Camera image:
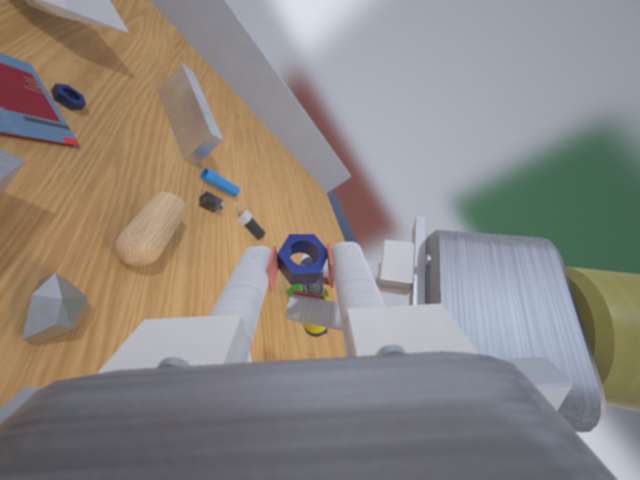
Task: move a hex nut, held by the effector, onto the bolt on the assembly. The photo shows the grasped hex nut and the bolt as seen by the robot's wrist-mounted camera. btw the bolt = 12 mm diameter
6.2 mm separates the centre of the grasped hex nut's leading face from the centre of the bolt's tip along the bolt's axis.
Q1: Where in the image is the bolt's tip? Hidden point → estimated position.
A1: [311, 266]
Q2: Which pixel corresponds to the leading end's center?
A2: [301, 264]
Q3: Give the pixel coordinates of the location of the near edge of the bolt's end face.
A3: [312, 277]
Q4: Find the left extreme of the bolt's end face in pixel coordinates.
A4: [299, 267]
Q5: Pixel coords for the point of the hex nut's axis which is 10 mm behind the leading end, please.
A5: [304, 252]
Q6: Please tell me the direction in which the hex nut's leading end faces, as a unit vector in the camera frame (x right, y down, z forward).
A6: [-0.19, 0.58, 0.79]
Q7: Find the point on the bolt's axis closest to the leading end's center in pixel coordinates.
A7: [310, 259]
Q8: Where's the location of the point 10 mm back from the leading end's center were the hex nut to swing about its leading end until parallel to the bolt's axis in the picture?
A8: [299, 253]
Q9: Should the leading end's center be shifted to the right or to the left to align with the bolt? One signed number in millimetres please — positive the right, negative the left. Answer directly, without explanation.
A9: 4
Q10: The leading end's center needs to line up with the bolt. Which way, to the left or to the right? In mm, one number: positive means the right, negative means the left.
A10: 4
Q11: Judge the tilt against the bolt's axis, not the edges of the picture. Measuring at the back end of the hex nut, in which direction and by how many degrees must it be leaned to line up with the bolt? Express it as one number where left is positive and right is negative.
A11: +12°
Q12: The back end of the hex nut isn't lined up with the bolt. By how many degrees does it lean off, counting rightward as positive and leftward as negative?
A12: +12°
